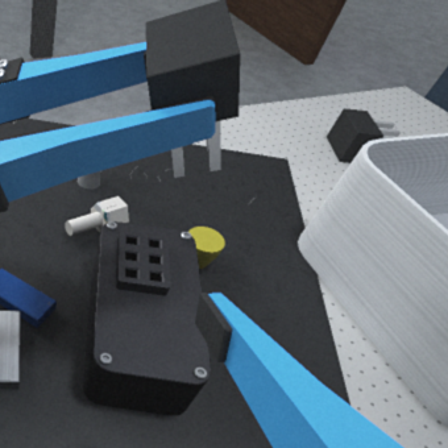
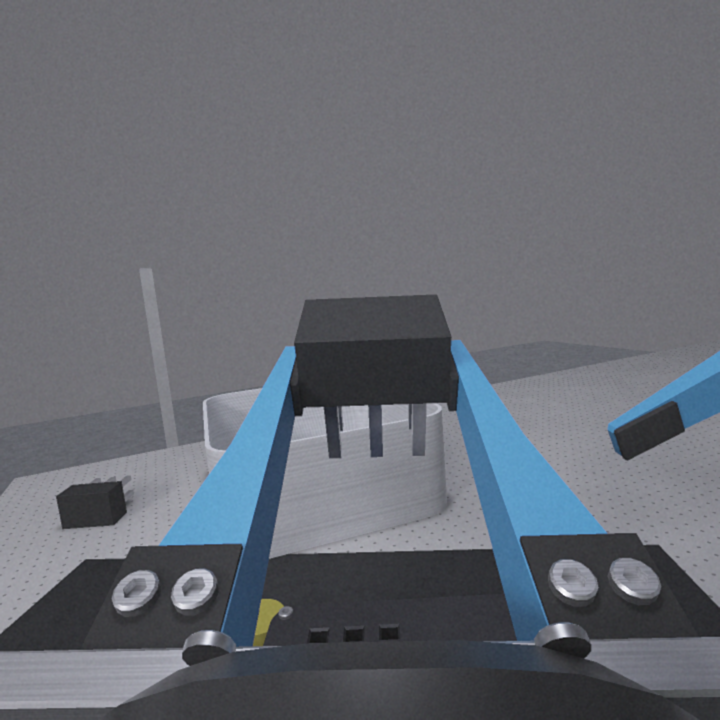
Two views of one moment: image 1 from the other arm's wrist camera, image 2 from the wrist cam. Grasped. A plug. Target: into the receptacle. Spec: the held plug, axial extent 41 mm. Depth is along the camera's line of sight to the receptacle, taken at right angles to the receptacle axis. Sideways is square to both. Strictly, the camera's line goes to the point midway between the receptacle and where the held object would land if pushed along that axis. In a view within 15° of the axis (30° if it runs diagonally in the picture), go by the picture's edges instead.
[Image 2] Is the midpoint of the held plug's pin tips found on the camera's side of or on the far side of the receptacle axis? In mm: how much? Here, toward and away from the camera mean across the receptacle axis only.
far side, 0.3 mm

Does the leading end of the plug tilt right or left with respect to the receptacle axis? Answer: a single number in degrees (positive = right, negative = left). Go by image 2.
-1

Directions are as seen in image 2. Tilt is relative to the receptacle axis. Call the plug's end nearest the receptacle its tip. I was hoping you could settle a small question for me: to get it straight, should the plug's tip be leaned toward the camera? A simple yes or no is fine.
Yes
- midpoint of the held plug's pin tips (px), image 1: (194, 150)
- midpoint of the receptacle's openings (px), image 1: (144, 257)
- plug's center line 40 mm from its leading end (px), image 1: (188, 39)
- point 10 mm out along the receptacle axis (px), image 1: (149, 243)
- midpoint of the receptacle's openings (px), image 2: (353, 647)
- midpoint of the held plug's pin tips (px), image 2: (376, 439)
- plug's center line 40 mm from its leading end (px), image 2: (371, 319)
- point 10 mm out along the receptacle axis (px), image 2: (350, 619)
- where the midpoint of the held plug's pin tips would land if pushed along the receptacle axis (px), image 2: (392, 642)
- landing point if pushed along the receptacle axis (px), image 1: (146, 276)

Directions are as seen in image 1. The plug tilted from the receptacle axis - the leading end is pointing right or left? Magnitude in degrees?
right, 20°

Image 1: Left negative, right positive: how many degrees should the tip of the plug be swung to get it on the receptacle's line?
-20°
